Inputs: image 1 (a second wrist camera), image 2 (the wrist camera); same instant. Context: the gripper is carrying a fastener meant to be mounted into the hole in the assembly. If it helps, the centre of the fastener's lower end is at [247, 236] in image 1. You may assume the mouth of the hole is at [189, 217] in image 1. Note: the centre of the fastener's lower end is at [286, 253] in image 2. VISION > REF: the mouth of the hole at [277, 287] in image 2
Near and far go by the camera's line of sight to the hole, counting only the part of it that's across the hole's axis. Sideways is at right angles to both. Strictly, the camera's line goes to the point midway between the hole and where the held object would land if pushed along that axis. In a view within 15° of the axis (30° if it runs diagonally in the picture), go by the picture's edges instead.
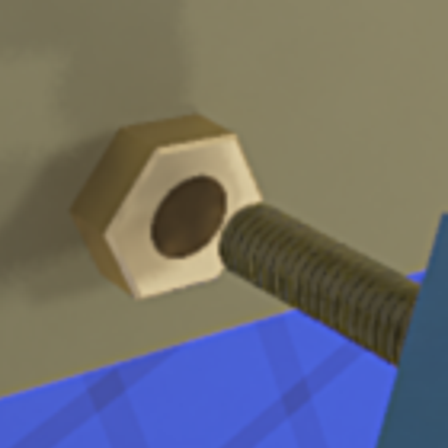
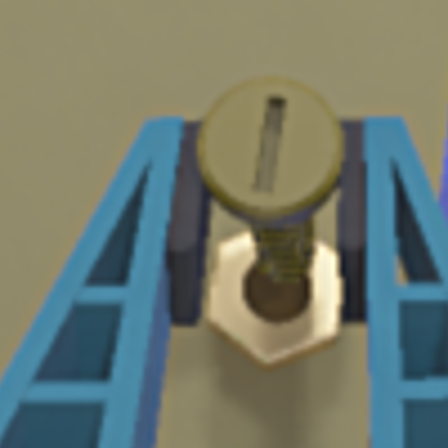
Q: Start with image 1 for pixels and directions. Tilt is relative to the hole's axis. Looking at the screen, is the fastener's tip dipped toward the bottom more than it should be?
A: Yes
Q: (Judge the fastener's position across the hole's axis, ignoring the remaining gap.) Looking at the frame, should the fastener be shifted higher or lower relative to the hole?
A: Lower
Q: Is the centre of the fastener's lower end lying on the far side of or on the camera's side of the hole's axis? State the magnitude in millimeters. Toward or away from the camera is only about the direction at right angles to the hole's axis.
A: far side, 2.3 mm
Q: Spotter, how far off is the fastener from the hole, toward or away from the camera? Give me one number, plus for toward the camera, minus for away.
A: -2.3 mm
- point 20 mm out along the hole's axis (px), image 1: [337, 309]
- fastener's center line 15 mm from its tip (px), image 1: [360, 298]
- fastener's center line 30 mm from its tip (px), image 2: [274, 174]
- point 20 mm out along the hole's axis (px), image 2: [278, 242]
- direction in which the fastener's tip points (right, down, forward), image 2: [0.00, 0.29, 0.96]
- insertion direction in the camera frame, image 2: [-0.04, 0.29, 0.96]
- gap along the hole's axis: 4.7 mm
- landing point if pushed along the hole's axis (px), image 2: [286, 263]
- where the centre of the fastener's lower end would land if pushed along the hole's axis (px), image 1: [215, 216]
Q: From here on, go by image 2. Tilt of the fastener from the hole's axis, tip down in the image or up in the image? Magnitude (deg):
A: 0°
